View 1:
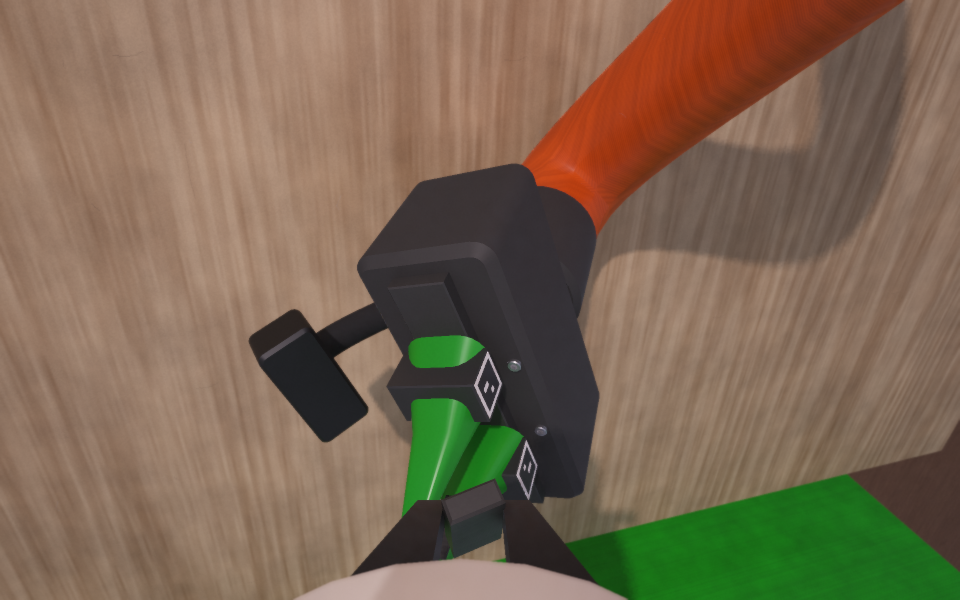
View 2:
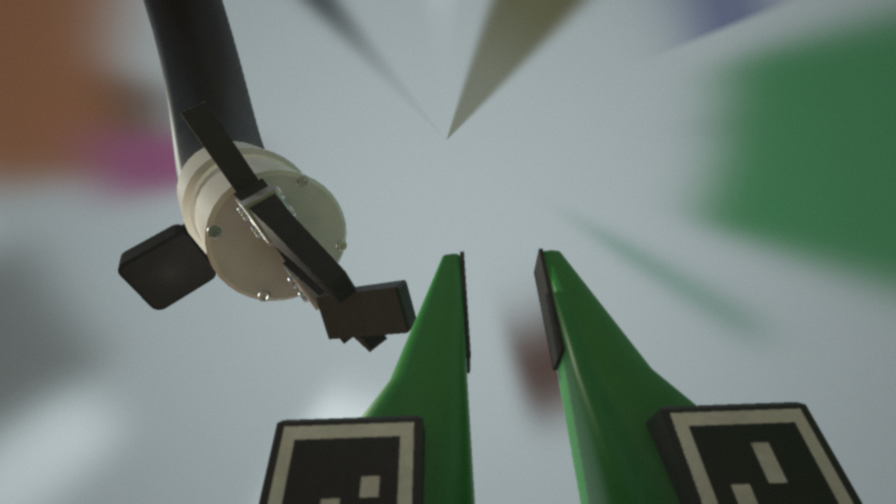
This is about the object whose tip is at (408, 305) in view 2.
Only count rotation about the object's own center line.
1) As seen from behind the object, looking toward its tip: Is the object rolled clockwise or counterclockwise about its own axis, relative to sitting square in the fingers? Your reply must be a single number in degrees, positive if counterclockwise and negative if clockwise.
+22
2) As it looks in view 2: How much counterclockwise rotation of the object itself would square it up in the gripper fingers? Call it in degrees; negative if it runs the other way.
+22
